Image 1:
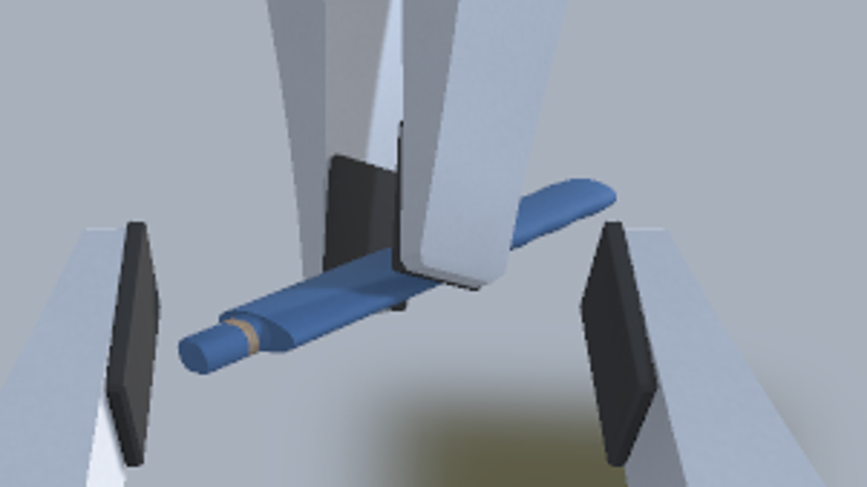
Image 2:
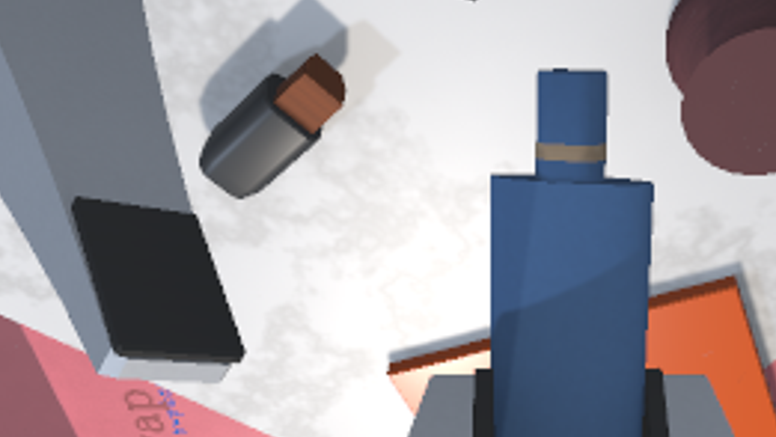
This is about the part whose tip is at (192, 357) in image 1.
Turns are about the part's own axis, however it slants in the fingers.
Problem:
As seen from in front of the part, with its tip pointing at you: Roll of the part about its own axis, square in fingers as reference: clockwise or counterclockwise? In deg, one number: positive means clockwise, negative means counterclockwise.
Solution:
+20
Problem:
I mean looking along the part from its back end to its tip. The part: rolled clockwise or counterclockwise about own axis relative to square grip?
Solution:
Counterclockwise
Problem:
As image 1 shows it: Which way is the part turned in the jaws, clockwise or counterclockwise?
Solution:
Clockwise
